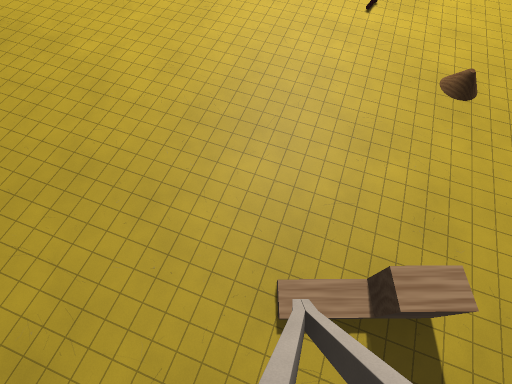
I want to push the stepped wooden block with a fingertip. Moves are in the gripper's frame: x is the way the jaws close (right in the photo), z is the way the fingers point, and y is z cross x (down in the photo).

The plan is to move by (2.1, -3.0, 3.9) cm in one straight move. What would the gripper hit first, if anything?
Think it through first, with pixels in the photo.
Path of the gripper's tip: (300, 308) to (322, 246)
Height above the table: 4.1 cm to 2.2 cm
Nothing is in the way.
Answer: Nothing
